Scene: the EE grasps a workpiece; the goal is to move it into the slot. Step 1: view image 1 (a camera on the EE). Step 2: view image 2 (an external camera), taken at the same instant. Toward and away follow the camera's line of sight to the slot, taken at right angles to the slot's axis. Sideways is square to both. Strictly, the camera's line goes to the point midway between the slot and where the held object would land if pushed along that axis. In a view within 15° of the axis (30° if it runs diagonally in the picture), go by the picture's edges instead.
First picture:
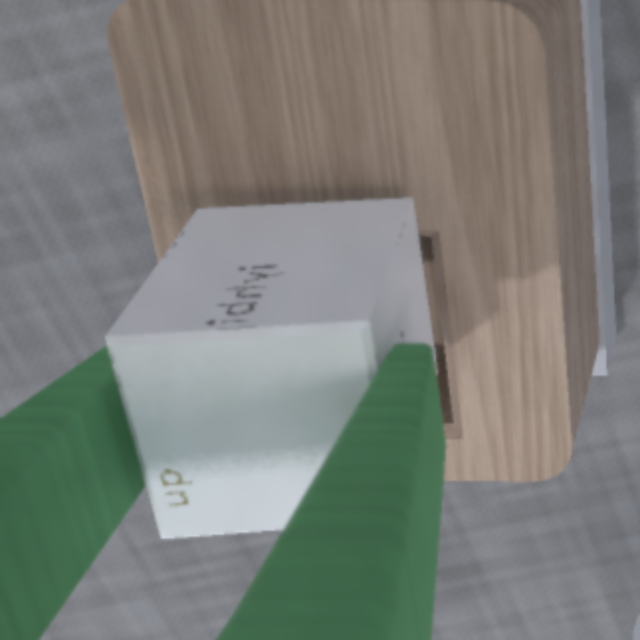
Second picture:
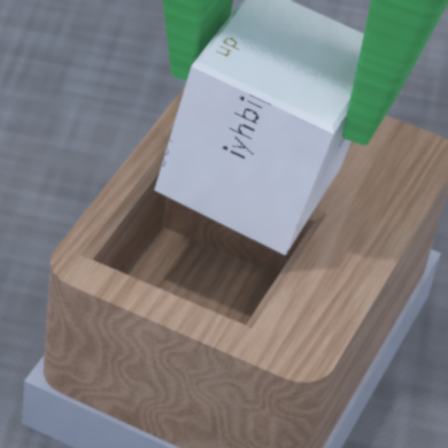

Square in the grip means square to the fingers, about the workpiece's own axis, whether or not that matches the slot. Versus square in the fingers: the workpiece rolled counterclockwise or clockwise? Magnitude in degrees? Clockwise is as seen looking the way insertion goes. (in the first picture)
0 degrees
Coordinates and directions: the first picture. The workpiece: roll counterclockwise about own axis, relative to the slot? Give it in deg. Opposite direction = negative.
1
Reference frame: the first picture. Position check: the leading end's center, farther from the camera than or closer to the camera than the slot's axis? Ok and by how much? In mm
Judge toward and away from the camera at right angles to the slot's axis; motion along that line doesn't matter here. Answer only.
Closer, 12.4 mm
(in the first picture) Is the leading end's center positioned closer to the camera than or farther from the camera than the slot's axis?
Closer
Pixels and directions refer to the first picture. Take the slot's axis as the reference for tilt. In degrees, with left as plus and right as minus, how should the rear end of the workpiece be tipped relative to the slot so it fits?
+6°
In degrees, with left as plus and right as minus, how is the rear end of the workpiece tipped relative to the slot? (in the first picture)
-6°
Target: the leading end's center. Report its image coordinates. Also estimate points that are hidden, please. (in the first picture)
(324, 291)
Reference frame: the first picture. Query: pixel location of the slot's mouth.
(330, 337)
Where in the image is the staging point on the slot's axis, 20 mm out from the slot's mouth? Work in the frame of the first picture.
(286, 406)
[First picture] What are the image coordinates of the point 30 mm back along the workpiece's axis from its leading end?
(277, 398)
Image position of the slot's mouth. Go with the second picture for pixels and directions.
(205, 233)
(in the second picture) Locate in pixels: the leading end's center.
(247, 182)
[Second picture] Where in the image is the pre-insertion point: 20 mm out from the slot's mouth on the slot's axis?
(216, 167)
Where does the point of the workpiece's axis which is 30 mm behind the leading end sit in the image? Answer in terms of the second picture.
(282, 84)
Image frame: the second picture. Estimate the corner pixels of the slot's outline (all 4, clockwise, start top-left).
(167, 156), (315, 214), (247, 318), (92, 253)
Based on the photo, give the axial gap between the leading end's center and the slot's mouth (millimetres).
6.9 mm
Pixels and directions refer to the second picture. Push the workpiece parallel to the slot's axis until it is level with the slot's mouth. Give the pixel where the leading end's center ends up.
(243, 204)
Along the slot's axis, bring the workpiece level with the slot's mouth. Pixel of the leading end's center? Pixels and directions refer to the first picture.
(338, 270)
